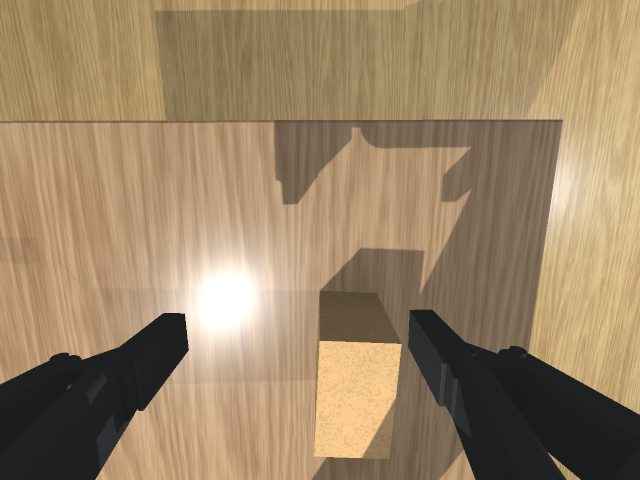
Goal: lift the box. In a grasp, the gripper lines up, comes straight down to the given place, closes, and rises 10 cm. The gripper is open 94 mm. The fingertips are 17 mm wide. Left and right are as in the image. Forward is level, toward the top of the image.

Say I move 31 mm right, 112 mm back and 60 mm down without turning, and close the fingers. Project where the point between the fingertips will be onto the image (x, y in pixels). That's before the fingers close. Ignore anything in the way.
[351, 437]

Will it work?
No.

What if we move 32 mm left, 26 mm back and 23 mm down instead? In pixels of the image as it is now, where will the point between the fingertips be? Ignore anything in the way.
[240, 355]

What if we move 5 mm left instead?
[287, 329]

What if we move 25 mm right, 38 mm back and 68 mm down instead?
[343, 333]

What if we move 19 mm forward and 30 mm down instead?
[300, 267]
